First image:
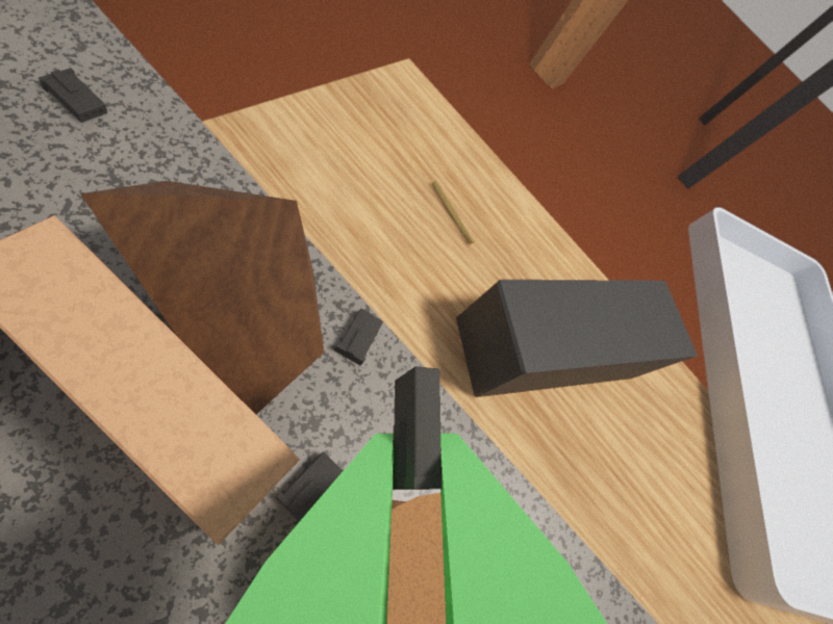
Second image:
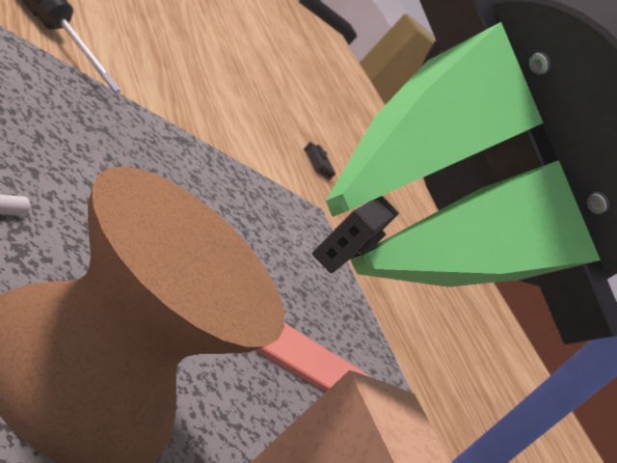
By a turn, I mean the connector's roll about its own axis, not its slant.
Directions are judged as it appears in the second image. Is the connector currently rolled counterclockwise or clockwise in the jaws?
counterclockwise
